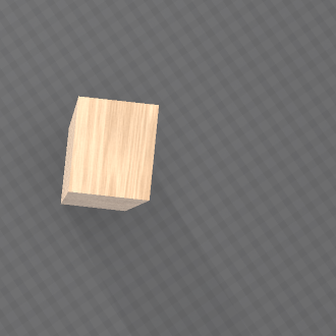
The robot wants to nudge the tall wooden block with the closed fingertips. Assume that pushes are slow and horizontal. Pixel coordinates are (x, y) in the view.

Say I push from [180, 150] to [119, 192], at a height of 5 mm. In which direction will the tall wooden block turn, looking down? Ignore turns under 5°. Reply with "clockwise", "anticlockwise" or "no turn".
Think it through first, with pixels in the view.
In the view, it goes mostly left.
The center of mass is at [104, 159]. Projected to the push's height, it's at [97, 168].
The push's line passes below the center of mass.
Pushing left, below the center of mass, turns it clockwise.
Answer: clockwise
